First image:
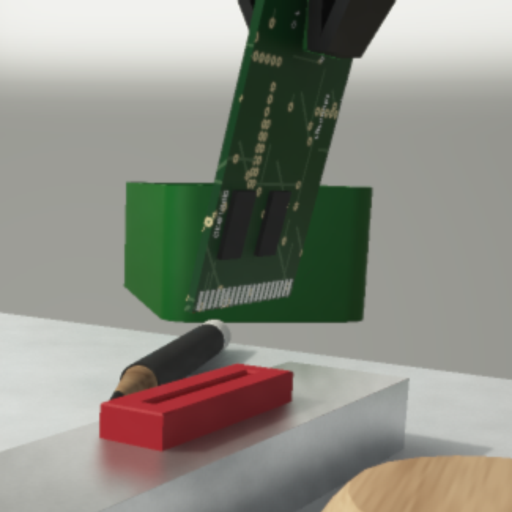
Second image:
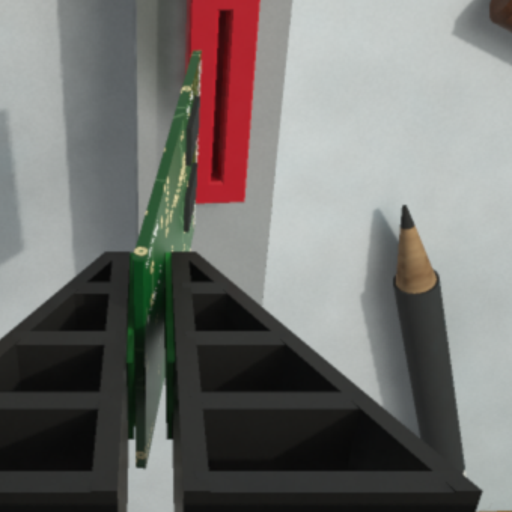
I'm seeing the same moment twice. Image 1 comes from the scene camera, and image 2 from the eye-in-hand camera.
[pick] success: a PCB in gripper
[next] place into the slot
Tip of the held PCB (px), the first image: (241, 303)
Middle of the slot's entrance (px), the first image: (204, 385)
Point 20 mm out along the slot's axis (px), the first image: (208, 288)
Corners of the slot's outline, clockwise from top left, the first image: (143, 401), (247, 370), (256, 371), (153, 403)
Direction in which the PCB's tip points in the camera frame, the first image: [-0.19, 0.93, 0.32]
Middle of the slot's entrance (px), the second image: (220, 102)
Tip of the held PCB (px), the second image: (194, 143)
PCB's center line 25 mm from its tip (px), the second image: (177, 212)
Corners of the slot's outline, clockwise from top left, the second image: (219, 11), (230, 11), (221, 182), (211, 182)
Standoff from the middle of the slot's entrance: 17.6 mm
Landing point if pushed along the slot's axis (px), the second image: (186, 104)
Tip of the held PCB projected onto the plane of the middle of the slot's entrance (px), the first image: (237, 390)

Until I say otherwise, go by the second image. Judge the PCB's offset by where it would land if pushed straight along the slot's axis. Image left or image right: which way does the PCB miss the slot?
Image left

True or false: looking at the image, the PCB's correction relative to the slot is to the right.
True

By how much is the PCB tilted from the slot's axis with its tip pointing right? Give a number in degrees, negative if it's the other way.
12
